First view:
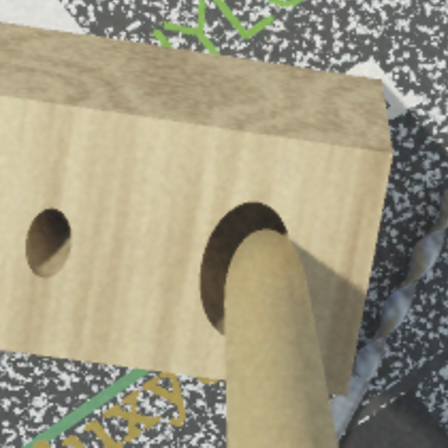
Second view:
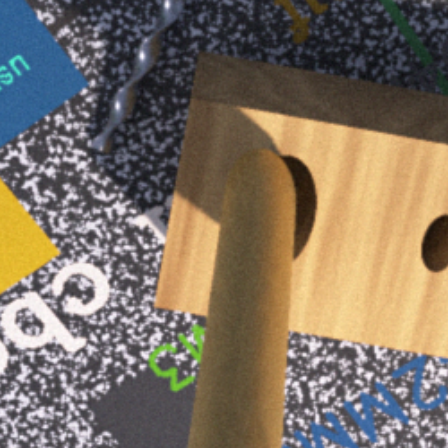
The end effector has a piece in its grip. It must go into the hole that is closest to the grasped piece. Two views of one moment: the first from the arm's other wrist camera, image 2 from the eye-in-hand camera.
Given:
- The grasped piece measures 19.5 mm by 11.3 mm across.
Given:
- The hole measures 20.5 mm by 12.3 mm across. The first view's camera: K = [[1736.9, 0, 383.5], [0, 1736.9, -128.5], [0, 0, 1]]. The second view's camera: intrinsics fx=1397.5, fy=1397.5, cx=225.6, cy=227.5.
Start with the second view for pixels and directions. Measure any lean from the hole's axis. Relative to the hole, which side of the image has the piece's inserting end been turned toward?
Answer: Right

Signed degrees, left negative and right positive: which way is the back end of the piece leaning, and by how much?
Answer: -3°

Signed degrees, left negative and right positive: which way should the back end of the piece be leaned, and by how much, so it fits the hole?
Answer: +3°

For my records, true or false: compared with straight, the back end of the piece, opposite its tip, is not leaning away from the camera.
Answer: False

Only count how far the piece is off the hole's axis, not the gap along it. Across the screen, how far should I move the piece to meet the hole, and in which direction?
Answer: 2.8 mm to the right

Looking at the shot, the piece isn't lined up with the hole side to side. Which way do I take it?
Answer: Right

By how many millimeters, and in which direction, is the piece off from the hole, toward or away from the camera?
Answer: 3.1 mm toward the camera

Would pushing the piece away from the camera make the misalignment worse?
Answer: No

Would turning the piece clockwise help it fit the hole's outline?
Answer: Yes.
